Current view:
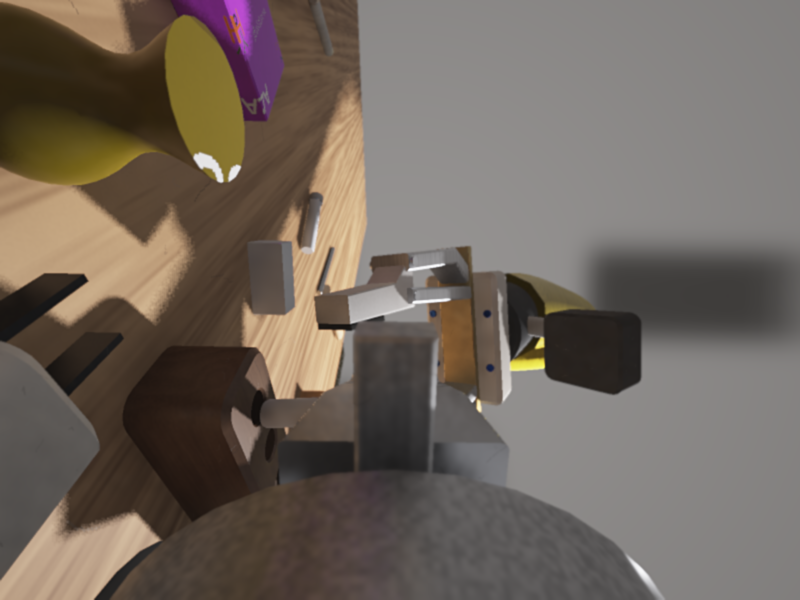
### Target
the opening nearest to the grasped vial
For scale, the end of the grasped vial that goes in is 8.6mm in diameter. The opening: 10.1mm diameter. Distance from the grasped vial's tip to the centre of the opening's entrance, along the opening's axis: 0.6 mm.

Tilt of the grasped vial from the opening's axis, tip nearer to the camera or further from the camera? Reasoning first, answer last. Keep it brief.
Tip at x=266, y=413
10 mm back along its center line: x=297, y=412
If it were straight, that would be at x=298, y=413
The difference has a component of 1.0 px nearer to the camera
At about 0.86 px/mm, that's 1.0 / 0.86 = 1.2 mm
Its back end leans asin(1.2 / 10) = 7° that way, so its tip points further from the camera
Final answer: Further
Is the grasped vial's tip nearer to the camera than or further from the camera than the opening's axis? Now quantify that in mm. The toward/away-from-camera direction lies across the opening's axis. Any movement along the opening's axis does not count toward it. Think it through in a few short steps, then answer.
Tip at x=266, y=413, opening at x=259, y=407
Gap along the axis ≈ 0.6 mm
Pushed straight in, it lands at x=264, y=413
Its miss has a component of 5.9 px further from the camera
Scale that way ≈ 1.2 px/mm
Offset = 5.9 / 1.2 = 4.9 mm
Final answer: Further, 4.9 mm
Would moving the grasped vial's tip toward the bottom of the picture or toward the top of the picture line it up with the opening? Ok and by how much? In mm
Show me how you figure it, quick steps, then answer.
Tip at x=266, y=413, opening at x=259, y=407
Gap along the axis ≈ 0.6 mm
Pushed straight in, it lands at x=264, y=413
Its miss has a component of 6.4 px toward the bottom of the picture
Scale that way ≈ 3.45 px/mm
Offset = 6.4 / 3.45 = 1.9 mm
Final answer: Up, 1.9 mm
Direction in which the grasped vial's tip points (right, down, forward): [-0.99, 0.06, 0.09]
